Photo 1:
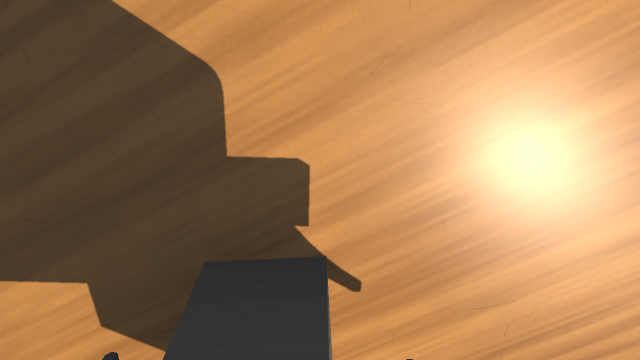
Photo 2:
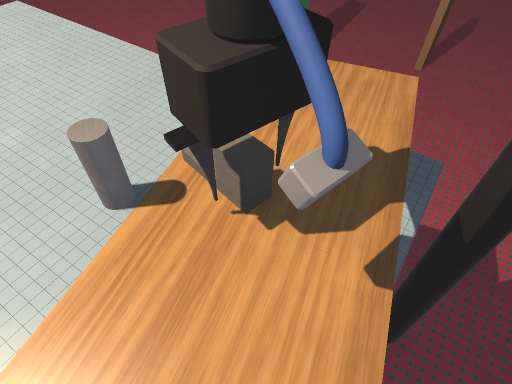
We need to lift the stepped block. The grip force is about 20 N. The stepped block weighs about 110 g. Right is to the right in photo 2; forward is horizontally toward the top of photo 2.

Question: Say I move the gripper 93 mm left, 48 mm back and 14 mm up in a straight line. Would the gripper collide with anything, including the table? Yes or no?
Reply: Yes
